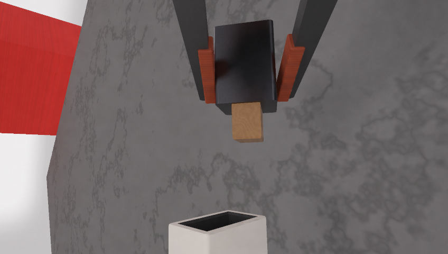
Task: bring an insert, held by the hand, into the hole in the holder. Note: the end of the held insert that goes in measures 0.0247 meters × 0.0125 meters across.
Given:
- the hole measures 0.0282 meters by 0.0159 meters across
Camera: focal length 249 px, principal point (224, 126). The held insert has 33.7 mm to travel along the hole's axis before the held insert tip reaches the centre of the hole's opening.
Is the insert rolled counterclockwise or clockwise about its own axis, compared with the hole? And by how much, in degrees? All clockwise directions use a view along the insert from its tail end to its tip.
counterclockwise, 33°
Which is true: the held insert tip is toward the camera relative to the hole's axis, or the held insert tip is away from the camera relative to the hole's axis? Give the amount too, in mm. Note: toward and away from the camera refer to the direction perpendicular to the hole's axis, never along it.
away, 10.0 mm
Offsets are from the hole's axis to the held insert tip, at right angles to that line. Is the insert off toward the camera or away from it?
away
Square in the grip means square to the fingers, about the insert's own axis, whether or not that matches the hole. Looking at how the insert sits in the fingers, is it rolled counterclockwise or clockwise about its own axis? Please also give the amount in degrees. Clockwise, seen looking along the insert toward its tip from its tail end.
clockwise, 10°
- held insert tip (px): (249, 140)
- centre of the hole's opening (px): (219, 219)
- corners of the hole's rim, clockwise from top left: (180, 223), (228, 211), (254, 216), (207, 230)
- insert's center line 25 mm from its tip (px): (247, 89)
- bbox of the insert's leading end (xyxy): [233, 138, 263, 142]
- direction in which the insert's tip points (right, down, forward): [0.02, 0.99, -0.13]
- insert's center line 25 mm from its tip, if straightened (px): (247, 89)
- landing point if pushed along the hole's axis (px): (252, 214)
